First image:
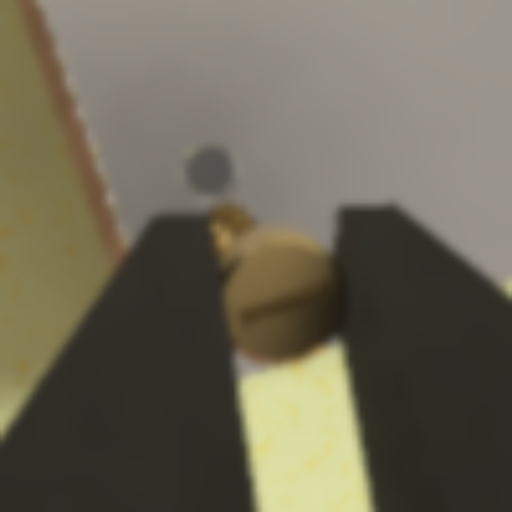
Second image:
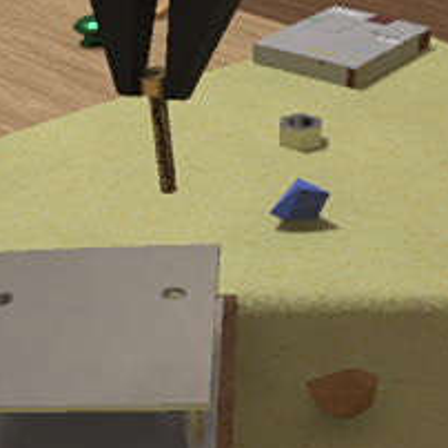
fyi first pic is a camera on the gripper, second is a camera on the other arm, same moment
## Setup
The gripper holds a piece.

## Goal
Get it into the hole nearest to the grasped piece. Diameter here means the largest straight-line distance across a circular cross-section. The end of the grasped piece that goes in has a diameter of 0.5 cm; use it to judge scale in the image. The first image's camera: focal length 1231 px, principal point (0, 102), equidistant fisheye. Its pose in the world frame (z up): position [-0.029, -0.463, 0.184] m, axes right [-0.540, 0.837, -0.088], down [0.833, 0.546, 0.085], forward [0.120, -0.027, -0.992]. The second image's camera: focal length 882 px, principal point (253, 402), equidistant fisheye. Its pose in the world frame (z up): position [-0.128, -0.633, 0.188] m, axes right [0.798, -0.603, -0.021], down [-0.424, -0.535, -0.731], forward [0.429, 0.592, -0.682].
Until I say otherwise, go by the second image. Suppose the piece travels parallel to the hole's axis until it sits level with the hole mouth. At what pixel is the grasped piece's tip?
(178, 294)

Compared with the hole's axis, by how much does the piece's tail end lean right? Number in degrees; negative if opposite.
-1.8

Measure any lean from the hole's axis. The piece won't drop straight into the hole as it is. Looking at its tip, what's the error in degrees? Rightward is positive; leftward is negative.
+1.8°

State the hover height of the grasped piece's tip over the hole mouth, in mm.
36.7

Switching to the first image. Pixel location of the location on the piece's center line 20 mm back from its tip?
(252, 261)

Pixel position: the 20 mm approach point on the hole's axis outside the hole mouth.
(225, 197)

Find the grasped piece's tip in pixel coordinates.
(226, 225)

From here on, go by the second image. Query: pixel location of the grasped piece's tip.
(168, 190)

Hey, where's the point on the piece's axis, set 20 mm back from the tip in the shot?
(161, 127)

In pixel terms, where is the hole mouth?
(173, 293)

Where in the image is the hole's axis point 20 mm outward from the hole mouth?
(168, 238)

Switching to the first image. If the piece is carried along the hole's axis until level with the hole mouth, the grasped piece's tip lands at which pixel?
(199, 172)

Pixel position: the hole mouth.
(210, 172)

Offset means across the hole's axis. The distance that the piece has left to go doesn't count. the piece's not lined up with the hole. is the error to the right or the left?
to the left

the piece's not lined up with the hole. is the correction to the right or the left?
to the right
